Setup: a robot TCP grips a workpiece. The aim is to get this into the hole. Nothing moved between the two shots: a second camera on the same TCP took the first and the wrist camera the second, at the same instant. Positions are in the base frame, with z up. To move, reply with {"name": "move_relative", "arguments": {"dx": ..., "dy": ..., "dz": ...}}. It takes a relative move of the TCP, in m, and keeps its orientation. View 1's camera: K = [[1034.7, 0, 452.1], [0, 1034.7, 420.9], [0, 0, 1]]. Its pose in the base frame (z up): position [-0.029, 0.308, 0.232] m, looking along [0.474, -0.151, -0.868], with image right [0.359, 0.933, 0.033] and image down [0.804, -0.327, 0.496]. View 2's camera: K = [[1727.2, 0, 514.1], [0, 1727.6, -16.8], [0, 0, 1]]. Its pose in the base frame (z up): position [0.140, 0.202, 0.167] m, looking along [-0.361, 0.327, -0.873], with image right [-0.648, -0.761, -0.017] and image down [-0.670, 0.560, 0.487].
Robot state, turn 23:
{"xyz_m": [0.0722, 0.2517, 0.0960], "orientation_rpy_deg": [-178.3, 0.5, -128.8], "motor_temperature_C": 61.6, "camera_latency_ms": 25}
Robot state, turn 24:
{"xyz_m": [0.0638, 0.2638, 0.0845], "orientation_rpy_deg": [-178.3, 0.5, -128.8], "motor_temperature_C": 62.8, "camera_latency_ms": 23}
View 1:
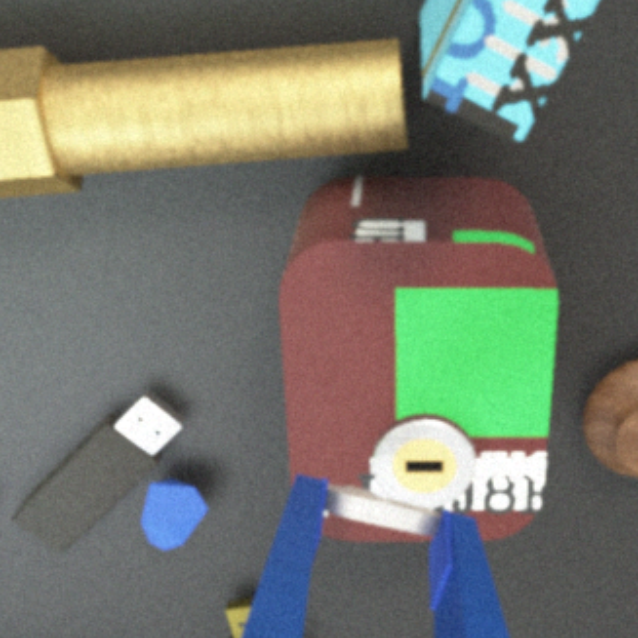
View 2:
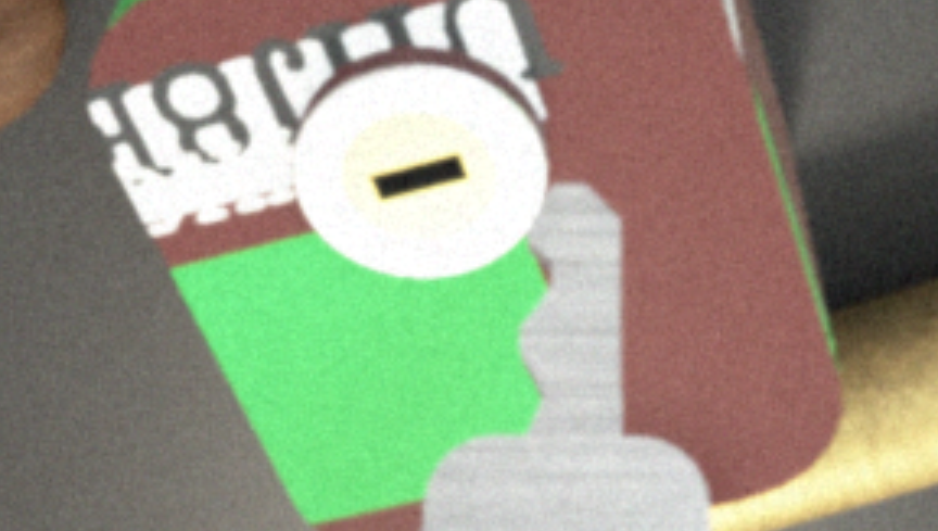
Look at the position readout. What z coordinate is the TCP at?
0.0845 m
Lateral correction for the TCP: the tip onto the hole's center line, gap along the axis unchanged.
{"name": "move_relative", "arguments": {"dx": 0.0042, "dy": 0.0131, "dz": 0.0000}}
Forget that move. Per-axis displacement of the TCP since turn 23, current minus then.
[-0.0084, 0.0121, -0.0115]
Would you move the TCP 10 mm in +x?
{"name": "move_relative", "arguments": {"dx": 0.0100, "dy": 0.0000, "dz": 0.0000}}
